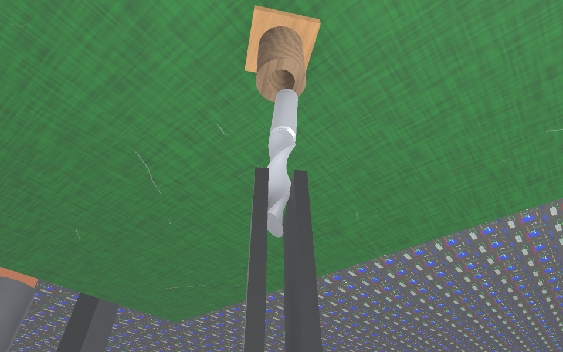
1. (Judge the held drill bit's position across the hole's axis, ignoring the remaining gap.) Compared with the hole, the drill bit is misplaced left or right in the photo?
Right
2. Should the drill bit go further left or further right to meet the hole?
left
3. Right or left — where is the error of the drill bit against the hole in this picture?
Right
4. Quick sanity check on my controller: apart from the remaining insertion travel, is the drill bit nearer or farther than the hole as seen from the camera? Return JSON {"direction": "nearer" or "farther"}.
{"direction": "farther"}
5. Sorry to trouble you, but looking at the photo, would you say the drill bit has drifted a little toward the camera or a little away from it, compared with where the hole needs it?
away
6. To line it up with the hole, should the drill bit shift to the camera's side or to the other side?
the camera's side
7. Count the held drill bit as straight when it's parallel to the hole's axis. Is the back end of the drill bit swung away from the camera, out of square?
No
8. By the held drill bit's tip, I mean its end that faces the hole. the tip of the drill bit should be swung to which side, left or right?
left
